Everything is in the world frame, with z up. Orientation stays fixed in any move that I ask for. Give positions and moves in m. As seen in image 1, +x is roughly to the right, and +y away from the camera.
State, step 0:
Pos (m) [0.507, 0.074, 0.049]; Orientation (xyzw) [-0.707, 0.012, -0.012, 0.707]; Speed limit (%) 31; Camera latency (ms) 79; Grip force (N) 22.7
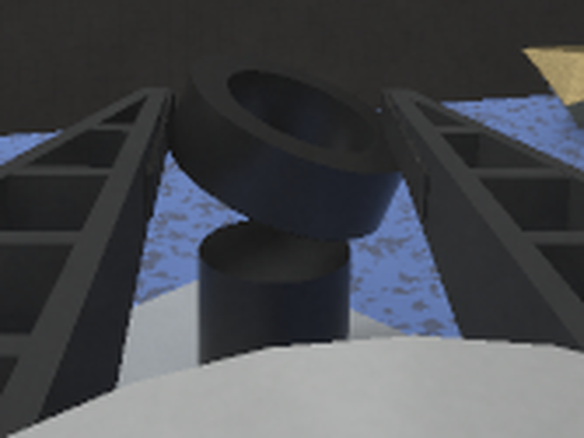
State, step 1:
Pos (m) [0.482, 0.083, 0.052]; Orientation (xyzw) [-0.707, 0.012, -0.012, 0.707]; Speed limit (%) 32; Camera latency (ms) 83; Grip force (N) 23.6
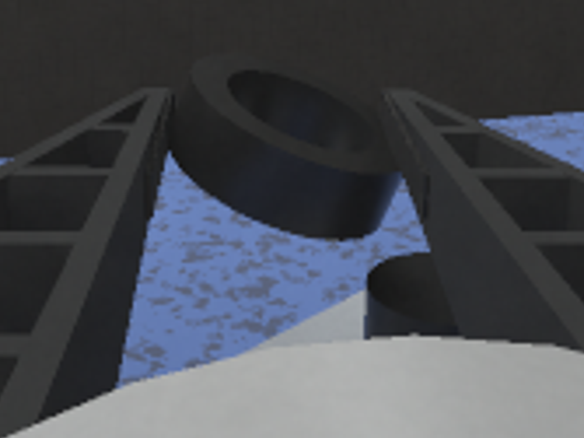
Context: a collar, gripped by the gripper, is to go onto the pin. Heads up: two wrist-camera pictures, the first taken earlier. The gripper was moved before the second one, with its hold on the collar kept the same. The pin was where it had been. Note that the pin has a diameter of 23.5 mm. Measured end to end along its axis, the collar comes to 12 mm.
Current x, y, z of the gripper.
[0.482, 0.083, 0.052]
